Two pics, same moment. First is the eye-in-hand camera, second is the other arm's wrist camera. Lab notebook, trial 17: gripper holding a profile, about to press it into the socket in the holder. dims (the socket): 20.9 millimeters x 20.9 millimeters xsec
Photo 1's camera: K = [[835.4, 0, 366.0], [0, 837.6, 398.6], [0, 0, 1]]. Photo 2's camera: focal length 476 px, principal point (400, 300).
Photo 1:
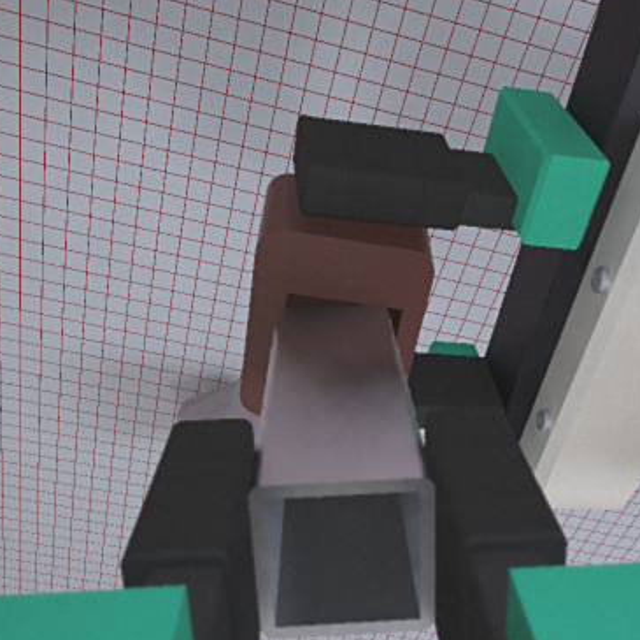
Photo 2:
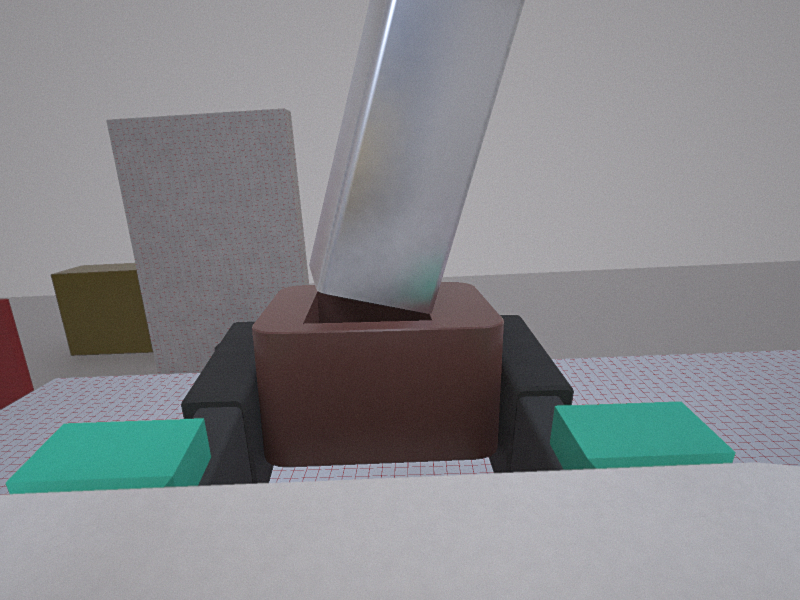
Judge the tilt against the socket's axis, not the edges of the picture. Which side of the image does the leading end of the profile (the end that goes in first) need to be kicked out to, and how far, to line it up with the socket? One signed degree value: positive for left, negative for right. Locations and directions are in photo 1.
-2°

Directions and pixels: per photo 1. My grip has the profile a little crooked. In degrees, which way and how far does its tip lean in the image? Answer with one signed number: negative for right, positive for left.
2°

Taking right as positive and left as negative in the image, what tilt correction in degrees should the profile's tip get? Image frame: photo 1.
2°

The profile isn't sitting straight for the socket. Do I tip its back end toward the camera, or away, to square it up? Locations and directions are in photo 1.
Away

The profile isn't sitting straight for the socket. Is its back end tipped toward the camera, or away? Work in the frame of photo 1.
Toward

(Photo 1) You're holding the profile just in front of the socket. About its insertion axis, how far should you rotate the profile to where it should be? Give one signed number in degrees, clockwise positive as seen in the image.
+11°

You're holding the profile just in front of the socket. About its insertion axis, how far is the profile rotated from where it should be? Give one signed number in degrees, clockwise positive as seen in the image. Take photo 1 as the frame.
-11°

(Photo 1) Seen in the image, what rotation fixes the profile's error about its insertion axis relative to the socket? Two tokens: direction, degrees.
clockwise 11
